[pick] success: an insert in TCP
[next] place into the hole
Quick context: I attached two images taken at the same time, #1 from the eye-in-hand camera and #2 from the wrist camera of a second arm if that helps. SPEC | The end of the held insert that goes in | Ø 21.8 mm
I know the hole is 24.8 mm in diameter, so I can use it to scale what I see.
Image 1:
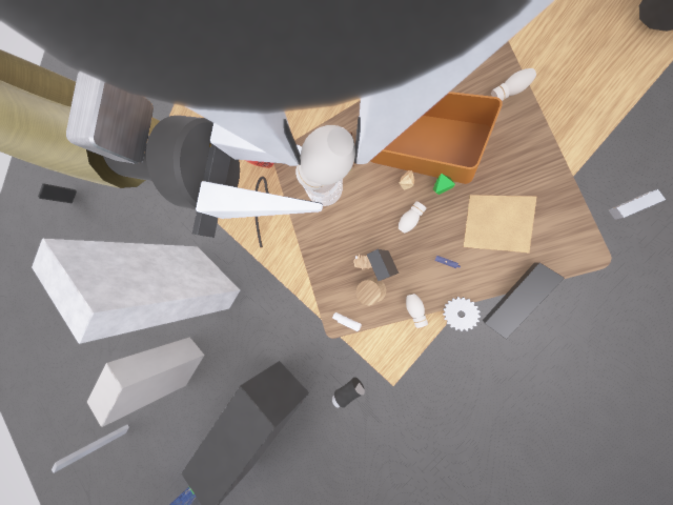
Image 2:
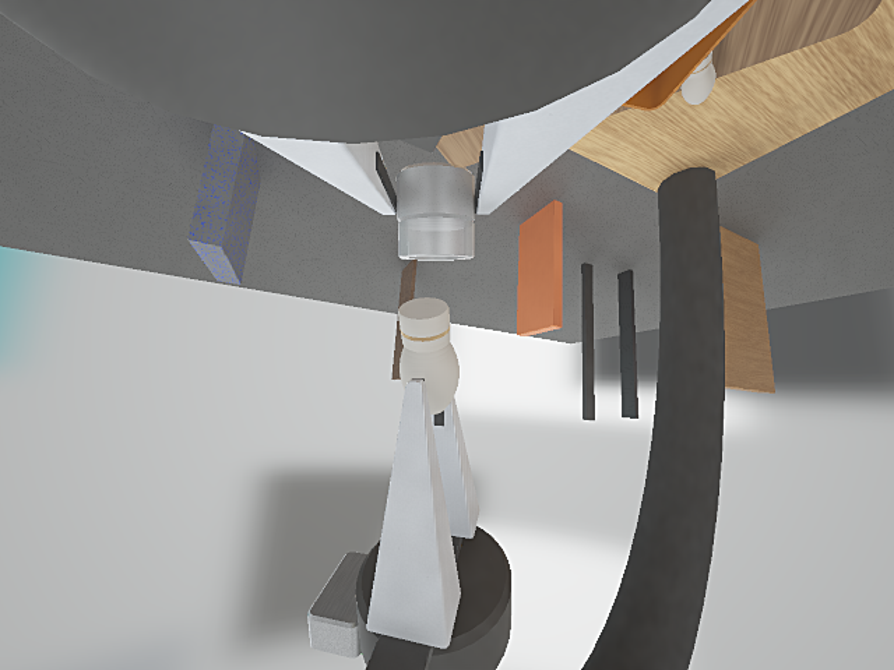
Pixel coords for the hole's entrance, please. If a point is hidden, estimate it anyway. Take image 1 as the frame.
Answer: (321, 176)

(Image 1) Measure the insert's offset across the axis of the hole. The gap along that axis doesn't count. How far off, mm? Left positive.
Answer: 6 mm

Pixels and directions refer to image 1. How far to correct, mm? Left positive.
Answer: -6 mm

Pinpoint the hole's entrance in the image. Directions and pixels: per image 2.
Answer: (436, 258)

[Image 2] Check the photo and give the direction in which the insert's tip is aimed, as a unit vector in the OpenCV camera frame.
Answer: [-0.04, -0.85, -0.53]

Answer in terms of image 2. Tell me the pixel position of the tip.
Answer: (423, 307)

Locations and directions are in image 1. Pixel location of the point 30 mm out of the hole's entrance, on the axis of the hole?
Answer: (317, 161)

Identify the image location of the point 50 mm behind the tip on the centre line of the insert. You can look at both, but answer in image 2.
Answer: (432, 396)

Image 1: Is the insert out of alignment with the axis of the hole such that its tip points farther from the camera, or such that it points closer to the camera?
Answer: farther

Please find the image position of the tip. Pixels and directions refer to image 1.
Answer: (311, 174)

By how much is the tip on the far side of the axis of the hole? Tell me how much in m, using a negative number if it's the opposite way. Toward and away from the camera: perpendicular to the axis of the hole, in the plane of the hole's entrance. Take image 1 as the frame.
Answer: -0.003

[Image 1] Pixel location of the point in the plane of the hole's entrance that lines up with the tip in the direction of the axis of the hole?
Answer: (315, 183)

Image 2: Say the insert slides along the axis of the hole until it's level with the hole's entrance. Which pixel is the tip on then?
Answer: (422, 257)

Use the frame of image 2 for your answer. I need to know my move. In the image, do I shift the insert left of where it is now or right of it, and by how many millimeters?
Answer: Right of it, 6 mm

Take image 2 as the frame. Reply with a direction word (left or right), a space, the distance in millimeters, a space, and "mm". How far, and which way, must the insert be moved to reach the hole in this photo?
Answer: right 6 mm
